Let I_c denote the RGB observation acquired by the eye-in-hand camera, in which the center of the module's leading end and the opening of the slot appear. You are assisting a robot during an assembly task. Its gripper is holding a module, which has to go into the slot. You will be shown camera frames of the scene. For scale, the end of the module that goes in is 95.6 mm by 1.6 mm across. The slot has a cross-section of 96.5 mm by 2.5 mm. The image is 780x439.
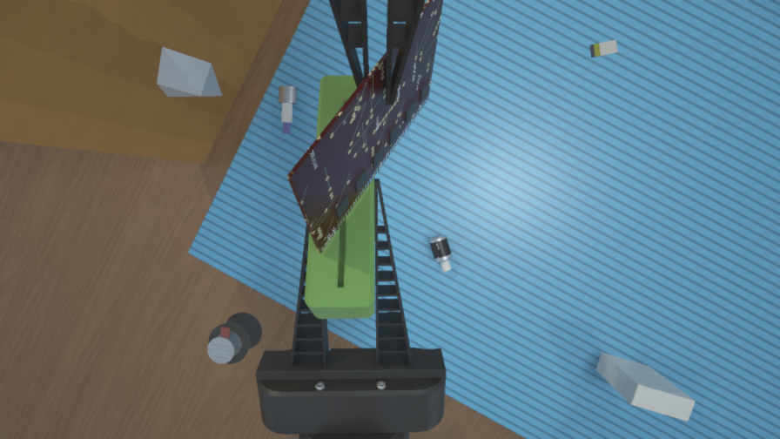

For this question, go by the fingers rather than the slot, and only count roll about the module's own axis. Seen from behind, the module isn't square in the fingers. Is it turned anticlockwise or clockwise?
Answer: clockwise
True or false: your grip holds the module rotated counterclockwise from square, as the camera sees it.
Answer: False
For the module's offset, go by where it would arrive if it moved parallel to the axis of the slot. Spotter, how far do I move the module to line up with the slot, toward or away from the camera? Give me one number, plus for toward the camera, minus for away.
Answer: +5.3 mm
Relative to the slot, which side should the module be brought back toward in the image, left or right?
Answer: Left
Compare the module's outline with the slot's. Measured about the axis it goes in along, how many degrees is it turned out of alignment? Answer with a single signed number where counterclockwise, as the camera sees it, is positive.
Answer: -31 degrees
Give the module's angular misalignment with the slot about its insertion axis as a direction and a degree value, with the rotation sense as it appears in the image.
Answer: clockwise 31 deg
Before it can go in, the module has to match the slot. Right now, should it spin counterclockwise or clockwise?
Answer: counterclockwise
